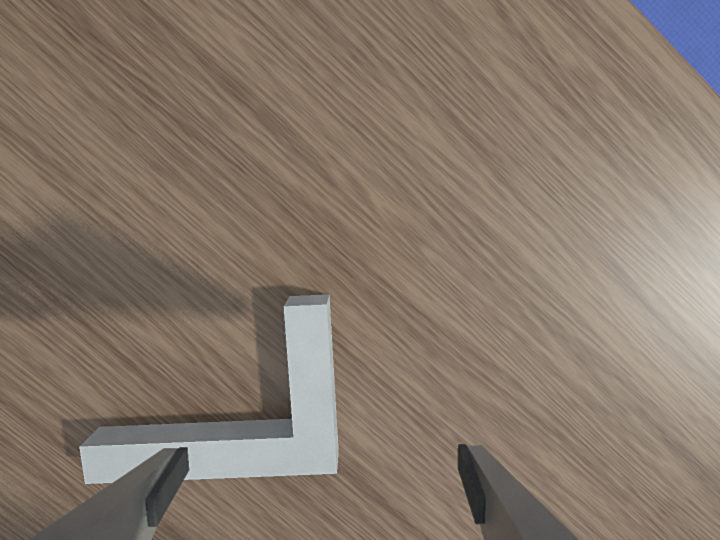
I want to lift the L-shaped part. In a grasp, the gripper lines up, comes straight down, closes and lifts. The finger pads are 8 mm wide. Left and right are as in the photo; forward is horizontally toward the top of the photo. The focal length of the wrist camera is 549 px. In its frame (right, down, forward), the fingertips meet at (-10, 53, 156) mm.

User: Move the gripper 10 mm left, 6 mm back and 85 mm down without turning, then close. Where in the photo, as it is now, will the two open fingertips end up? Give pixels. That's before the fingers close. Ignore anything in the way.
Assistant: (227, 370) and (400, 368)

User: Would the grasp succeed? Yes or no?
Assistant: Yes
